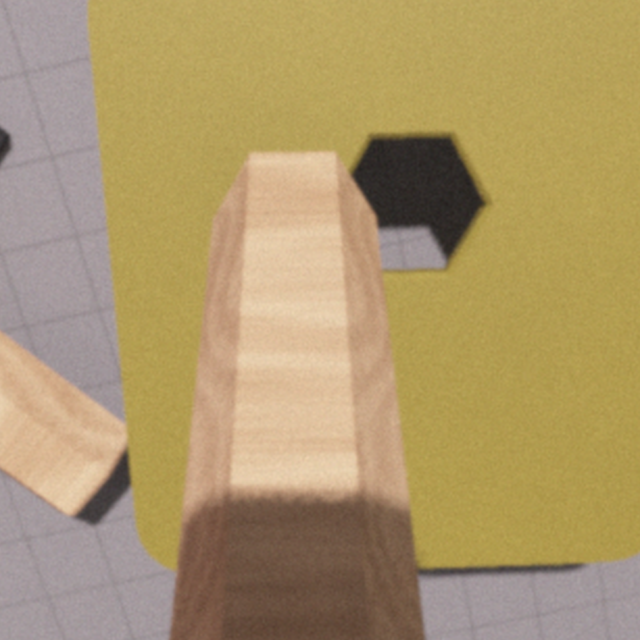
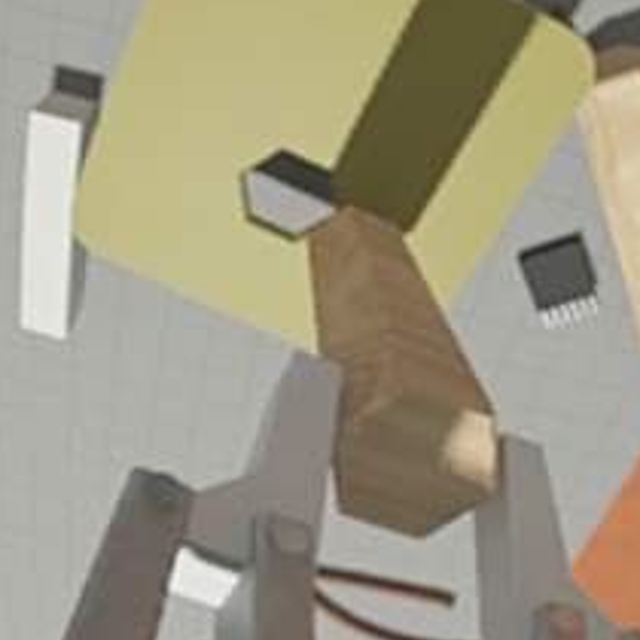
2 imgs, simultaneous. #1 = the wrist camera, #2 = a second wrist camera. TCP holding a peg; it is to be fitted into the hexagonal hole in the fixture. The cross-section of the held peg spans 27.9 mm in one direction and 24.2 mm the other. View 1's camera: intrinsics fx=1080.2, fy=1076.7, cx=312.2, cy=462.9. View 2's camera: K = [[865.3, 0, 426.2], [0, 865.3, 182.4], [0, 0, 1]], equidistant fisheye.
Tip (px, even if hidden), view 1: (294, 215)
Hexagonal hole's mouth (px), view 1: (410, 207)
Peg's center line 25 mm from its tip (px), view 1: (294, 295)
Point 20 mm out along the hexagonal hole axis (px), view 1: (424, 230)
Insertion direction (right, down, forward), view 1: [-0.03, -0.40, 0.91]
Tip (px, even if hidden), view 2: (353, 254)
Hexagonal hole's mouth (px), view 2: (288, 196)
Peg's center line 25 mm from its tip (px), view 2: (361, 283)
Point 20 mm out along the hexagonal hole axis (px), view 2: (276, 234)
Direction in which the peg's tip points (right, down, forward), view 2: [-0.16, -0.19, 0.97]
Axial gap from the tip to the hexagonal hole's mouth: 11.4 mm
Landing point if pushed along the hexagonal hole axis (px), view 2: (356, 232)
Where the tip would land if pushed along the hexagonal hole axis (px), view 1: (293, 202)
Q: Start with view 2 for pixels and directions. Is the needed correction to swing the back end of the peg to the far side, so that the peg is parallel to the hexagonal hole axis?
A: Yes
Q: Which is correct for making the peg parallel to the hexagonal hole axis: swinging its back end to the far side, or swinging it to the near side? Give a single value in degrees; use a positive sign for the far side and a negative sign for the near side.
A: 18
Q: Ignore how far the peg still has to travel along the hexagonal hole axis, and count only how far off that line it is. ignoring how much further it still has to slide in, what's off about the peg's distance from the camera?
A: it's too far
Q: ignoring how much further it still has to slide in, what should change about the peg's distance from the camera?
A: make it closer
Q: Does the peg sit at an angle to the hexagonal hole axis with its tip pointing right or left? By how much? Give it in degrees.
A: 5 degrees left
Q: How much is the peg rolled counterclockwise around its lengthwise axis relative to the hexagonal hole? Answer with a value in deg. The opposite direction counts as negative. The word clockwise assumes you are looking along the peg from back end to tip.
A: 0
